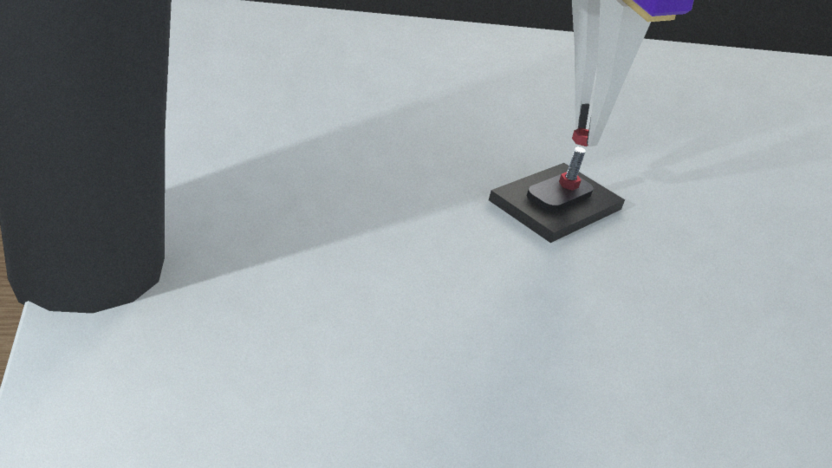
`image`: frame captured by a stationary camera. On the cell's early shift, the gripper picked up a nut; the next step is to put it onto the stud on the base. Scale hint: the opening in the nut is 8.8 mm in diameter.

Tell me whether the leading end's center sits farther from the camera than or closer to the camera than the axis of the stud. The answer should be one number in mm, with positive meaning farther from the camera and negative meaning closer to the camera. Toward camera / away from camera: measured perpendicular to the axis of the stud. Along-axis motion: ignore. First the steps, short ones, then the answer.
Leading end at (582, 141), stud at (580, 149)
Gap along the axis ≈ 6.4 mm
Pushed straight on, it lands at (579, 149)
Its miss has a component of 0.2 px closer to the camera
Scale that way ≈ 0.63 px/mm
Offset = 0.2 / 0.63 = 0.3 mm
So: -0.3

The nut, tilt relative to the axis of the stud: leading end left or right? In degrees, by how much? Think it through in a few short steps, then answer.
Leading end at (582, 141)
10 mm back along its center line: (585, 128)
If it were straight, that would be at (586, 128)
The difference has a component of 0.5 px left
At about 1.48 px/mm, that's 0.5 / 1.48 = 0.3 mm
Its rear end leans asin(0.3 / 10) = 2° that way, so its leading end points right
So: right, 2 degrees

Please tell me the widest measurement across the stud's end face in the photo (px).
11 px

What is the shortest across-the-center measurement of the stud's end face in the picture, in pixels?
5 px

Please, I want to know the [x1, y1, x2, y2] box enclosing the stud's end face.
[574, 146, 585, 152]

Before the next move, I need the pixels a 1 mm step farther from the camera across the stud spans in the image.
0.6

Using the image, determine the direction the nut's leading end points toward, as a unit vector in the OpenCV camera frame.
[-0.13, 0.81, 0.58]
